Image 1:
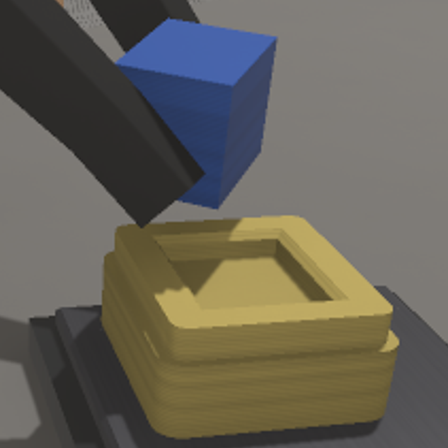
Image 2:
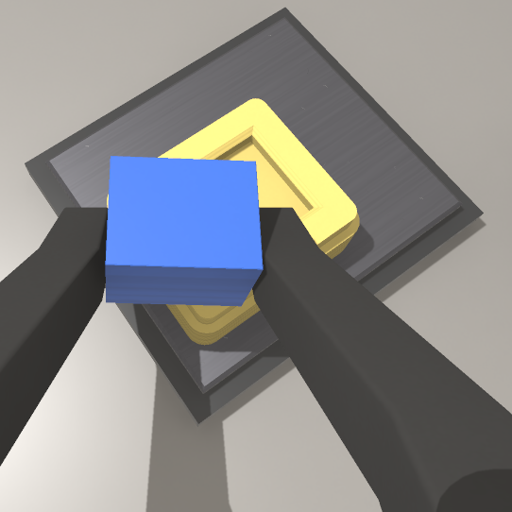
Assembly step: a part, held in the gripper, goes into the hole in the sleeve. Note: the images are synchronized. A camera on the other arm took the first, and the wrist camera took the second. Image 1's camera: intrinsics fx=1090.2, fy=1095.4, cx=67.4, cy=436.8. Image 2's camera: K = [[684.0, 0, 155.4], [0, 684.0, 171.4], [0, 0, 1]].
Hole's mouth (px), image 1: [244, 265]
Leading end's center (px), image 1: [186, 168]
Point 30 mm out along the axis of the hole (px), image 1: [264, 97]
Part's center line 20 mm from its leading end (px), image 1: [196, 63]
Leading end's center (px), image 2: [173, 254]
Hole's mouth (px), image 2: [233, 200]
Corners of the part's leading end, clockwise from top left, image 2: [110, 205], [236, 210], [241, 306], [105, 302]
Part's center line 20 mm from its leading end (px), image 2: [182, 216]
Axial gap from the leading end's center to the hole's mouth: 11.1 mm
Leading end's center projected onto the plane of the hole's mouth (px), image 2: [174, 270]
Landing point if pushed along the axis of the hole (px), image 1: [181, 224]
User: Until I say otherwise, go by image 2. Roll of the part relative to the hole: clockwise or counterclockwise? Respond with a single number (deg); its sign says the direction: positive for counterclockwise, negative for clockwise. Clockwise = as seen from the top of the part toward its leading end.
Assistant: -34.9
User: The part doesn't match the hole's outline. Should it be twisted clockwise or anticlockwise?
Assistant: anticlockwise
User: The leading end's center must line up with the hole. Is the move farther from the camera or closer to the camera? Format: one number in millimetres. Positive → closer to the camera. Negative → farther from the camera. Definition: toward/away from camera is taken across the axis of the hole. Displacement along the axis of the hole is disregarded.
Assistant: -18.3
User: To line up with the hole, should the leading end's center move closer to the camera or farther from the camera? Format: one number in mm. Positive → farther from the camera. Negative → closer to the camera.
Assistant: 18.3
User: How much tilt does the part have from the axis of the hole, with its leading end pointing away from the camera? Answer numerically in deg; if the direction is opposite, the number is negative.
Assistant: -3.4
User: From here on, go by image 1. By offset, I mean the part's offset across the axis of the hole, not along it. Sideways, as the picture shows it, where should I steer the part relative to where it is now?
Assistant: Further right
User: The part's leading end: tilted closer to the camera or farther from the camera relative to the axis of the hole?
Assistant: Farther
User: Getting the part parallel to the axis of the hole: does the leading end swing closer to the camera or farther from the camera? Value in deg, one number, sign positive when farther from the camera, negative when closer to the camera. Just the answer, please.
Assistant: -5.7
